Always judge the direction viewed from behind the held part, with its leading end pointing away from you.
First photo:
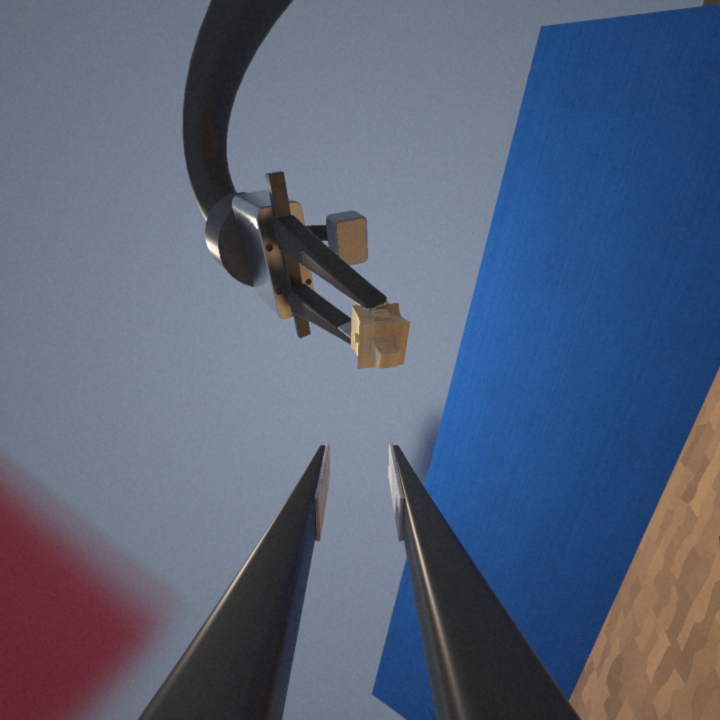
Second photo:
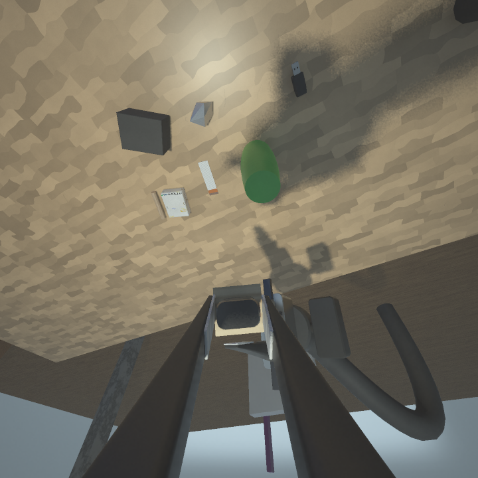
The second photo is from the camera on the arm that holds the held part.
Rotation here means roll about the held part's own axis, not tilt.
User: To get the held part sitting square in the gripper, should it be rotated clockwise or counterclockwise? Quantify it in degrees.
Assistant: Clockwise, 5°
